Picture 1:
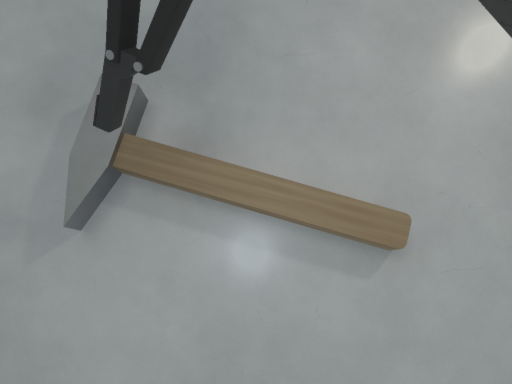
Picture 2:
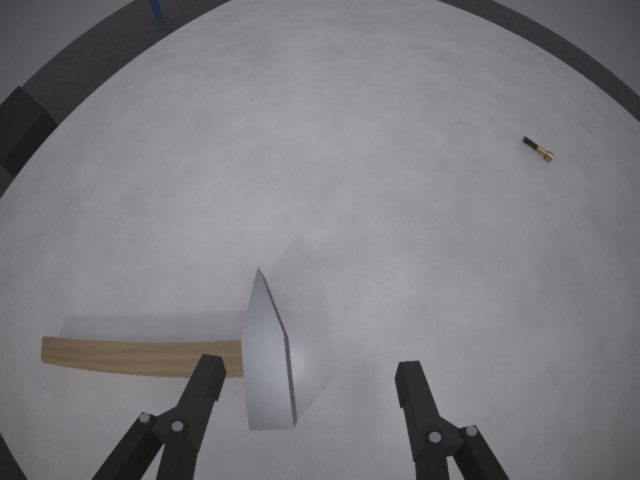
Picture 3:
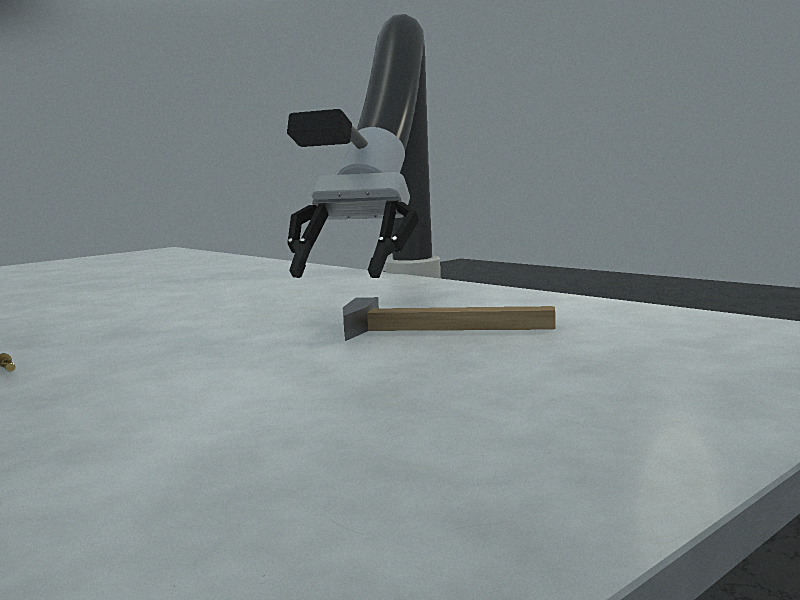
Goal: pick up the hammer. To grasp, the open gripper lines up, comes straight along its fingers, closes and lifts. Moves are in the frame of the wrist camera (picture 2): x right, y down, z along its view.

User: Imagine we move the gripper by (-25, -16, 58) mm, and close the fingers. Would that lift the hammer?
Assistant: Yes

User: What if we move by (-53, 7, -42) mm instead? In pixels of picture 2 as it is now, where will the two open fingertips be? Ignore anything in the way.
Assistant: (87, 396) and (269, 439)

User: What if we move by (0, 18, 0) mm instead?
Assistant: (227, 396) and (393, 402)
